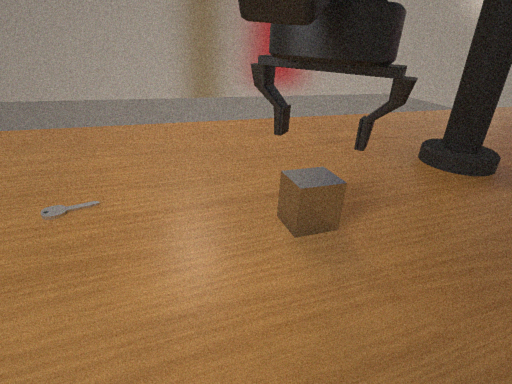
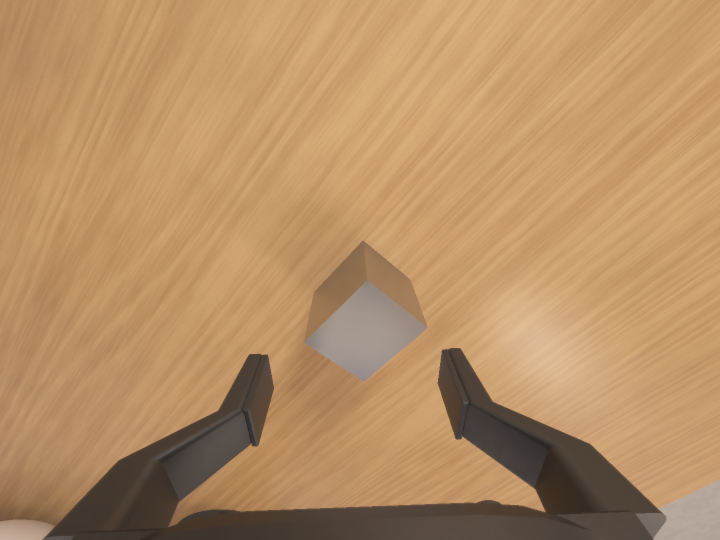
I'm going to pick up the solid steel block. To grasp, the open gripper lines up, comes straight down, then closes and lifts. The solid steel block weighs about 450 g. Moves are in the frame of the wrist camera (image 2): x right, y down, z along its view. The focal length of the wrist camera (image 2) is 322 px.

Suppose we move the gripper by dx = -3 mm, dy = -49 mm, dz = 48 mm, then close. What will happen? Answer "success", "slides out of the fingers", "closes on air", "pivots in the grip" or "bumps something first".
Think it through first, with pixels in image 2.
Open fingertips: (294, 228) and (407, 226)
Their height above the table: 11 mm
Way in: clear.
Between the pads: nothing. They close 4 mm to the side of it.
Answer: closes on air
